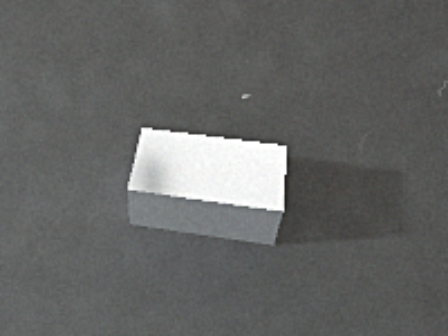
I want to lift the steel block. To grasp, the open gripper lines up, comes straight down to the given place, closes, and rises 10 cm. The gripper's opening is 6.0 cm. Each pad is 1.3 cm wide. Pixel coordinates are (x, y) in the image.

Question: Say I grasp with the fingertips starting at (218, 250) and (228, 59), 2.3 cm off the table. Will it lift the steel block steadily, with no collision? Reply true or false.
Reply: false
